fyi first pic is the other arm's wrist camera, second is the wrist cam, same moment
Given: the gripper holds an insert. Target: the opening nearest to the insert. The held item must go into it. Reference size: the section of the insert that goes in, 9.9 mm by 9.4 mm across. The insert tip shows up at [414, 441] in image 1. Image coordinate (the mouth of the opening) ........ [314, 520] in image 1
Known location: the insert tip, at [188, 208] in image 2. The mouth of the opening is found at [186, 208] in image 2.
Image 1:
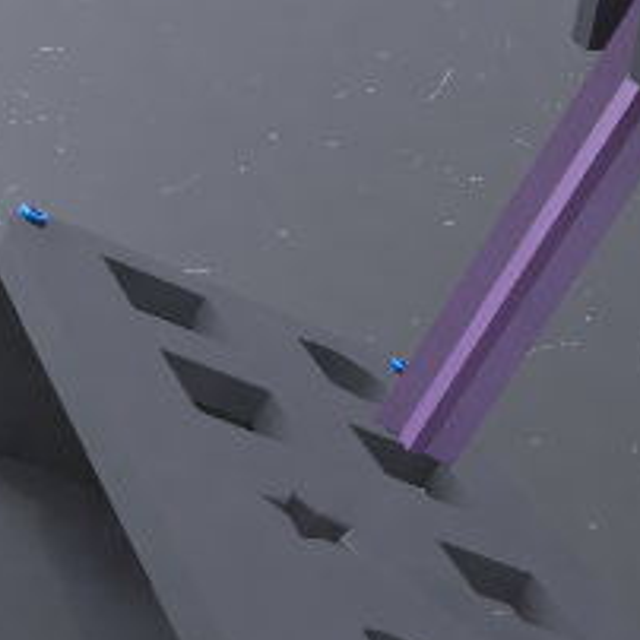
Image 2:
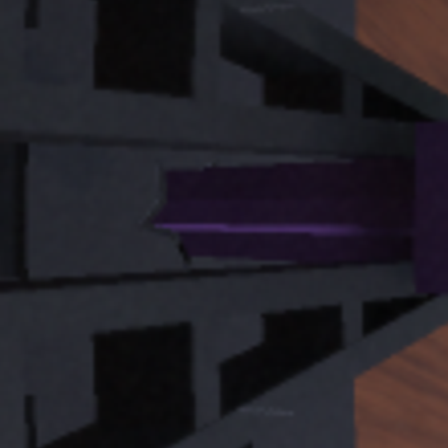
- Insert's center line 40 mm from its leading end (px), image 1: [631, 101]
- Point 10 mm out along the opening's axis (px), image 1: [361, 444]
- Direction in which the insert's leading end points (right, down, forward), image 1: [-0.45, 0.77, 0.45]
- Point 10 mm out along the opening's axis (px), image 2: [222, 208]
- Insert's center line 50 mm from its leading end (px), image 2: [437, 207]
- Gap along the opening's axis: 12.4 mm
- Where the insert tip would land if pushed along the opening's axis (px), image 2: [145, 209]
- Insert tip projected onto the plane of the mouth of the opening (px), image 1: [354, 535]

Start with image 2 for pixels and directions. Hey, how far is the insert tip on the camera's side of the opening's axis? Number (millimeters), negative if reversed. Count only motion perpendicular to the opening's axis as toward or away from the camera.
+5.6

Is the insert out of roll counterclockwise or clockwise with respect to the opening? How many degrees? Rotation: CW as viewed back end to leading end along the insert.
0 deg

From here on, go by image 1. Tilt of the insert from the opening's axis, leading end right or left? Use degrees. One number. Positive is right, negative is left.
0
